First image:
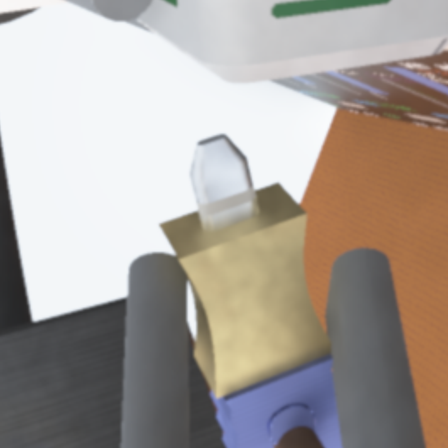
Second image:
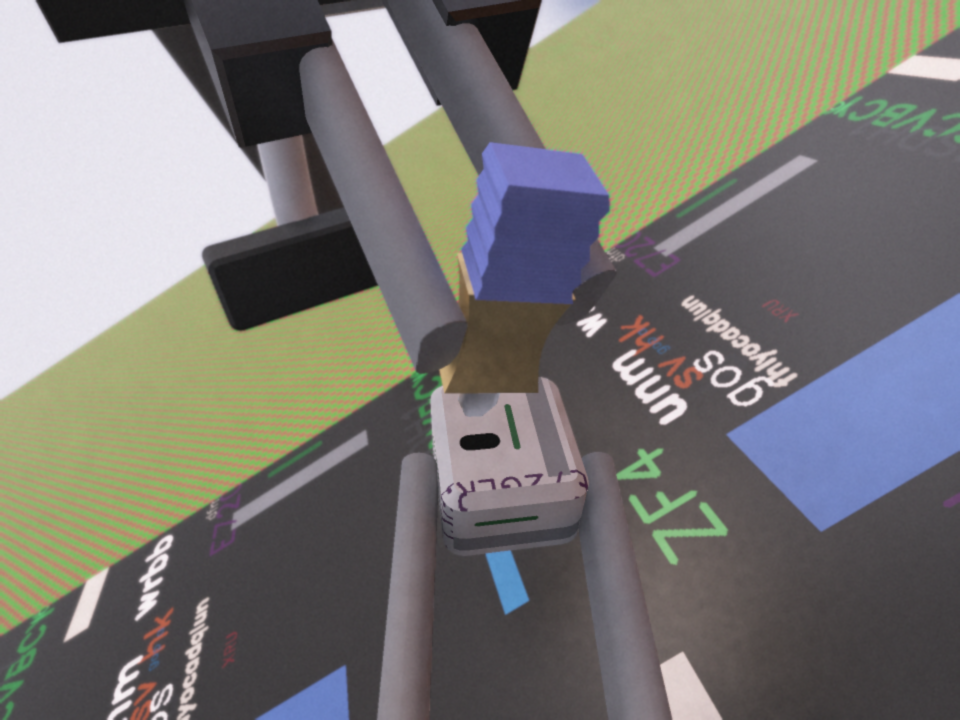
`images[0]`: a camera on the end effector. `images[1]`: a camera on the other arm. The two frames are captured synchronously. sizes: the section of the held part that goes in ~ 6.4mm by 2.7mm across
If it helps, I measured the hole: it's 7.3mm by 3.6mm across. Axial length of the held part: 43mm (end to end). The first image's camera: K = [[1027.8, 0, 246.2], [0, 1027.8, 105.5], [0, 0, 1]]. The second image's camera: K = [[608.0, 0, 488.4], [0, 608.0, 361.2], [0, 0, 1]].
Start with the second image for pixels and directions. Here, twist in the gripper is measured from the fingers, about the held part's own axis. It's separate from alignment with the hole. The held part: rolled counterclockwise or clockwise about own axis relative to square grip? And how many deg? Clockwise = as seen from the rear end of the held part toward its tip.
clockwise, 15 degrees

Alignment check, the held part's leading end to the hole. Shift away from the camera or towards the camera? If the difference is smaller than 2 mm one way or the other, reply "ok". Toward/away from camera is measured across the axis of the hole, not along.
away

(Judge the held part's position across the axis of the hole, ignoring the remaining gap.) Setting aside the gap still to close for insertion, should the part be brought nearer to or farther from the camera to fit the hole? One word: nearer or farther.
farther

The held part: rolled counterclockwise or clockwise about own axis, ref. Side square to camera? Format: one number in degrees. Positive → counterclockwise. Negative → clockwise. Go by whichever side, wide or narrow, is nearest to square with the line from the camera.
23

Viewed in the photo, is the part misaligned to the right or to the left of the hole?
Left

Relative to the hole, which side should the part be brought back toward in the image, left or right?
Right

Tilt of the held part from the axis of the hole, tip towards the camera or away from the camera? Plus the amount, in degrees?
away, 1 degree

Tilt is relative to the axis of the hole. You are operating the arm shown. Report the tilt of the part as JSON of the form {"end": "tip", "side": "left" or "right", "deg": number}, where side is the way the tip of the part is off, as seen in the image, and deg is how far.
{"end": "tip", "side": "left", "deg": 11}
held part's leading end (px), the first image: (211, 139)
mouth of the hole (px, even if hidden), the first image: (230, 41)
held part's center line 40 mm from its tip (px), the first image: (285, 439)
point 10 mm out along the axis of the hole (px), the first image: (236, 138)
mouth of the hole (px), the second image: (479, 441)
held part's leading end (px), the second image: (473, 413)
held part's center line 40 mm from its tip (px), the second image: (542, 188)
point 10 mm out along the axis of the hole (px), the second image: (481, 402)
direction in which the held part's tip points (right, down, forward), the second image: [-0.22, 0.71, 0.67]
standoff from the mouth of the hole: 10.8 mm
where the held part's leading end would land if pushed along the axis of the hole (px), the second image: (472, 455)
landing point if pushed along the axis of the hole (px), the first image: (205, 37)
